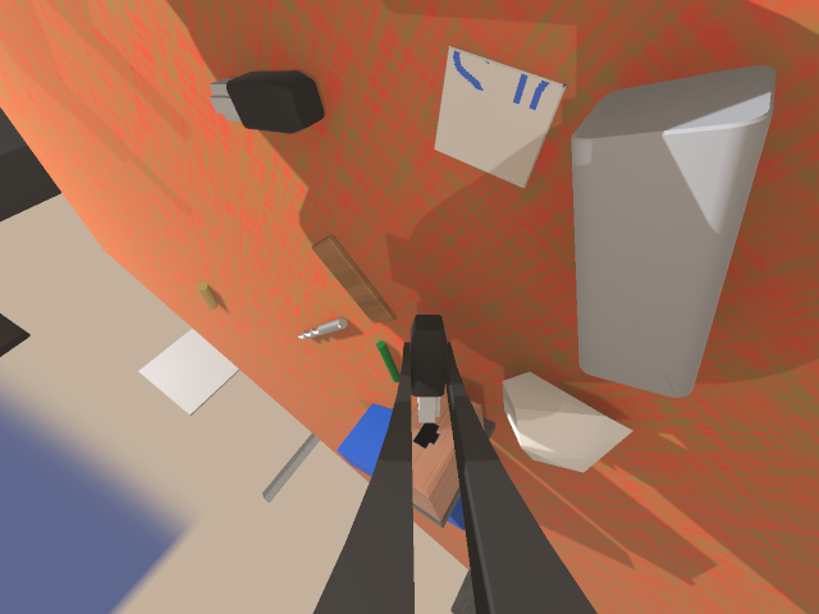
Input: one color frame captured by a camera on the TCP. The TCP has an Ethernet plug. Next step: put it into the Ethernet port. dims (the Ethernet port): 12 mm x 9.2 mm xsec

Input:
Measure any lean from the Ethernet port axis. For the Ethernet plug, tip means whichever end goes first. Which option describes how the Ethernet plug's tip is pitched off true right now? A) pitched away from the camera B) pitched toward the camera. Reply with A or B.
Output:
B
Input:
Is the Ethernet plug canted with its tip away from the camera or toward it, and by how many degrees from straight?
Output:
Tip toward the camera, 13°
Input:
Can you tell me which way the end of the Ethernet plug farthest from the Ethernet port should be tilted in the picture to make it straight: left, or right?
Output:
Left
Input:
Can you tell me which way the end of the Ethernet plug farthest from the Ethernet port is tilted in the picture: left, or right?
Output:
Right
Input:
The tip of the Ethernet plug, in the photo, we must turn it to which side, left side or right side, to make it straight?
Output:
right
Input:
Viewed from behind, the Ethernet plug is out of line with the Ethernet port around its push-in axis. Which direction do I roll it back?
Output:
Clockwise
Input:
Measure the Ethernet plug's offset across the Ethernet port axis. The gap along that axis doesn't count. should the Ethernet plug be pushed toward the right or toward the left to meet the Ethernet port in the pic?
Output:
toward the left
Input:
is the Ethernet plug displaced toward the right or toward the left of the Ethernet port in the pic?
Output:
toward the right
